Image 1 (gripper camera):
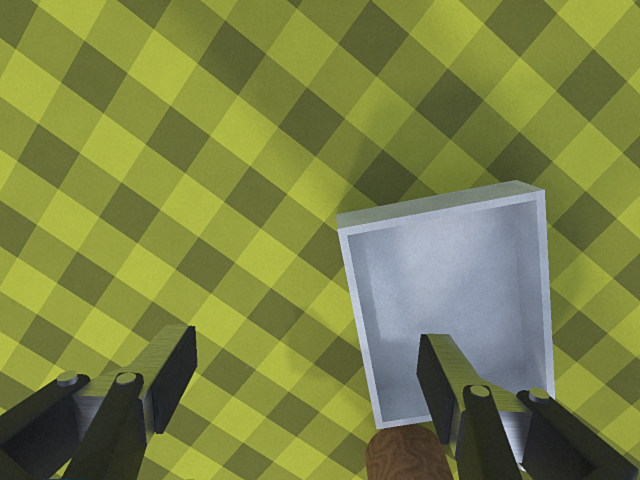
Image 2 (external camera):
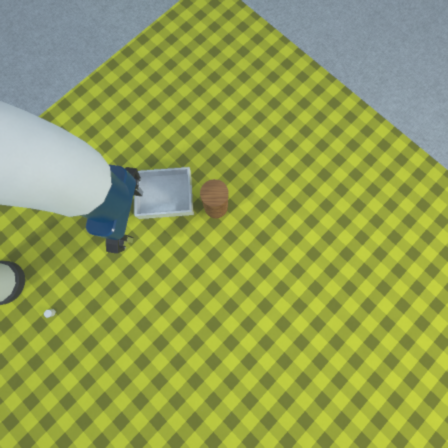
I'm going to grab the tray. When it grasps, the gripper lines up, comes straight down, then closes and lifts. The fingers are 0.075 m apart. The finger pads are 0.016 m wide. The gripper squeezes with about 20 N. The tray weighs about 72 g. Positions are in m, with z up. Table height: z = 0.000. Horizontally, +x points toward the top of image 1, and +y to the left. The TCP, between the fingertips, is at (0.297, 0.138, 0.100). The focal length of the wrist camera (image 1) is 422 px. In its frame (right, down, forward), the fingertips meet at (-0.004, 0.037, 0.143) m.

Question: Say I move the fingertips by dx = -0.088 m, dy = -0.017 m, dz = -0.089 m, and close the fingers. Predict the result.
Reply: A finger hits the tray on the way in.
